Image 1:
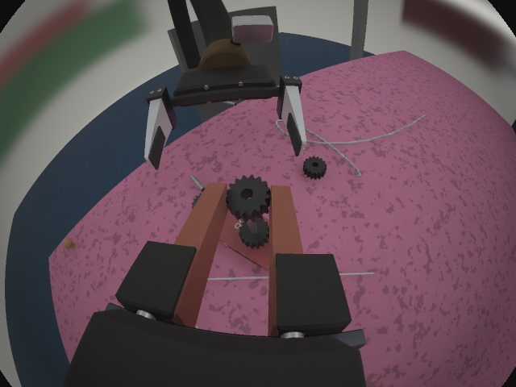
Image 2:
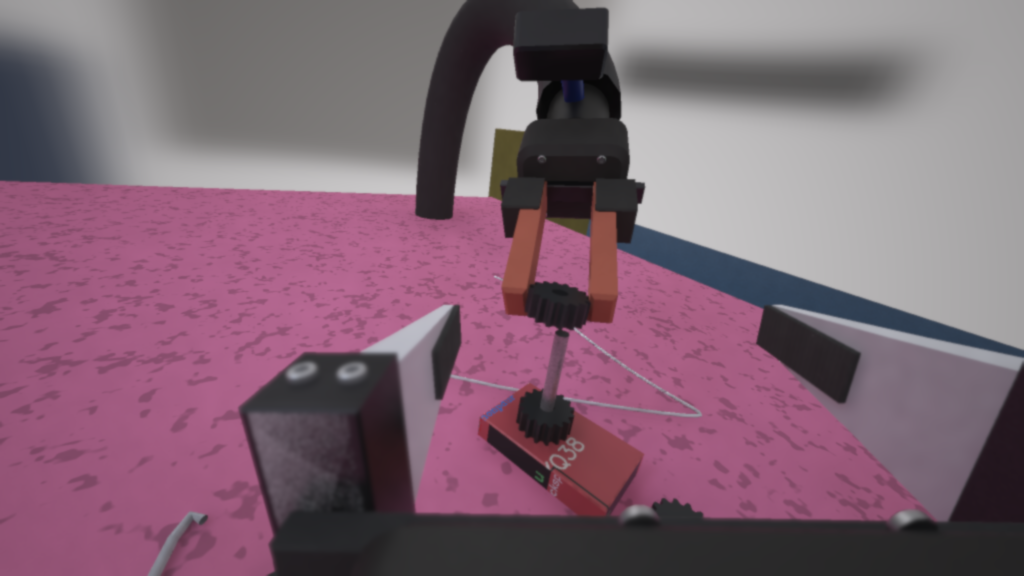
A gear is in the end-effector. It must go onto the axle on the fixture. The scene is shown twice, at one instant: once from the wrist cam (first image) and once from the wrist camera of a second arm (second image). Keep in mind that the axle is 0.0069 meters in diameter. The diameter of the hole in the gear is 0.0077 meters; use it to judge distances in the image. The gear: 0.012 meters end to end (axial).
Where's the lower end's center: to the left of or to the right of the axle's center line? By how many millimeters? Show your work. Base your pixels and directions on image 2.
Lower end at (554, 315), axle at (562, 333)
Gap along the axis ≈ 7.9 mm
Pushed straight on, it lands at (552, 330)
Its miss has a component of 10.6 px left
Scale that way ≈ 2.16 px/mm
Offset = 10.6 / 2.16 = 4.9 mm
So: Left, 4.9 mm

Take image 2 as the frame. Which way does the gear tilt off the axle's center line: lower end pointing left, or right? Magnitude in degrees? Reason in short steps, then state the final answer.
Lower end at (554, 315)
10 mm back along its center line: (559, 295)
If it were straight, that would be at (558, 296)
The difference has a component of 0.7 px right
At about 2.23 px/mm, that's 0.7 / 2.23 = 0.3 mm
Its upper end leans asin(0.3 / 10) = 2° that way, so its lower end points left
So: Left, 2°

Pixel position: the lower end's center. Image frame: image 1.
(250, 202)

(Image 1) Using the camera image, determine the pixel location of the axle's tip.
(245, 207)

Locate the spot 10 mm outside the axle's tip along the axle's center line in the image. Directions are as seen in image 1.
(242, 199)

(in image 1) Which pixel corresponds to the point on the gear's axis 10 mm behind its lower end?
(247, 195)

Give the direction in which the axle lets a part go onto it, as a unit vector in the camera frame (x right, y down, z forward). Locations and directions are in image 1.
[0.13, 0.51, 0.85]

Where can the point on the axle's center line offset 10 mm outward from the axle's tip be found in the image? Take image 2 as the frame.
(566, 314)

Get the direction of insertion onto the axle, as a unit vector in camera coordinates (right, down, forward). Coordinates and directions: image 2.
[-0.13, 0.92, 0.38]

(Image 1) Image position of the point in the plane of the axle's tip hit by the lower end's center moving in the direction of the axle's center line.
(252, 208)
